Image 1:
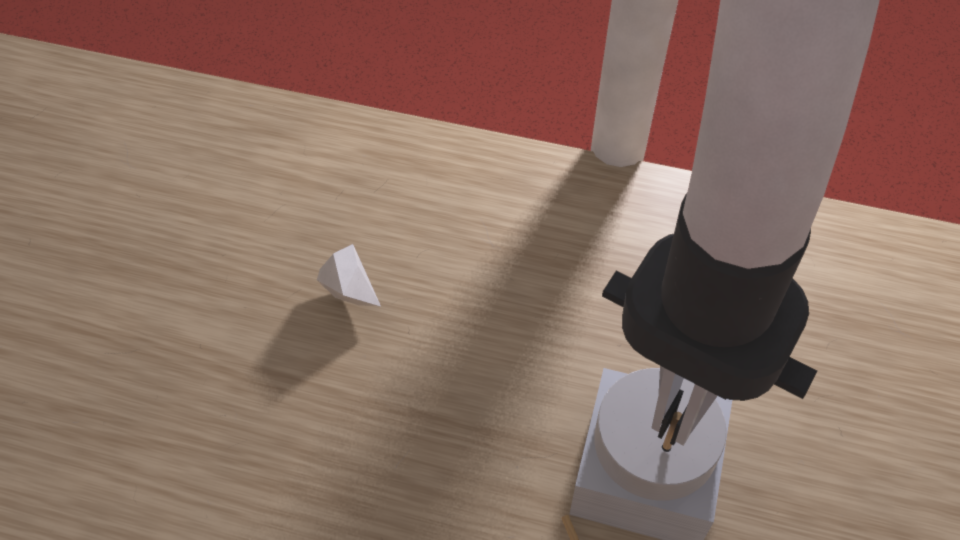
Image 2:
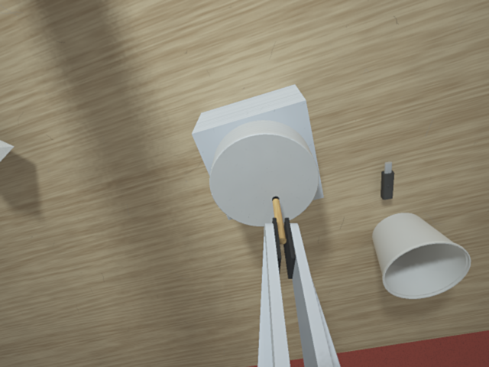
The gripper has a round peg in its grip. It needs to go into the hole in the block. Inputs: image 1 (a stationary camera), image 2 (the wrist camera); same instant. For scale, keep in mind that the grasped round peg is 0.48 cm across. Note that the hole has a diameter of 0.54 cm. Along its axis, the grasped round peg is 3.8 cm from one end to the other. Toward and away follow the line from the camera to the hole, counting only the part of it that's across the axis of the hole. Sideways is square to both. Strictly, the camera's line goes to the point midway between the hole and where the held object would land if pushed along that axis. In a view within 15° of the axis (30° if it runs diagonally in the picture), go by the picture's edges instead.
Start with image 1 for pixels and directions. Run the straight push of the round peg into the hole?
Yes. It's lined up and straight, so slide it straight in.
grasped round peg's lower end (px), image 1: (667, 445)
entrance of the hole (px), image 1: (666, 447)
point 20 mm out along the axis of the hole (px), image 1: (672, 432)
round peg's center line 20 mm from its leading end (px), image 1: (672, 430)
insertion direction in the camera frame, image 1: [0.00, 0.56, 0.83]
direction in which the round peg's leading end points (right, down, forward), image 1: [0.00, 0.56, 0.83]
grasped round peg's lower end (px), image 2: (275, 201)
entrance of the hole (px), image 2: (275, 199)
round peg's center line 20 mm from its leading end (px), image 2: (278, 220)
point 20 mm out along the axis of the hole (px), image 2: (278, 218)
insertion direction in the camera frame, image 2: [0.01, -0.53, 0.85]
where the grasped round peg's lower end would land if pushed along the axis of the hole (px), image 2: (275, 199)
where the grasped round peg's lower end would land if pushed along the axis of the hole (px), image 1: (666, 447)
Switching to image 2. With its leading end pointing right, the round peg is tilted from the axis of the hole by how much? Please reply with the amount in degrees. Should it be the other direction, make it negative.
0.2
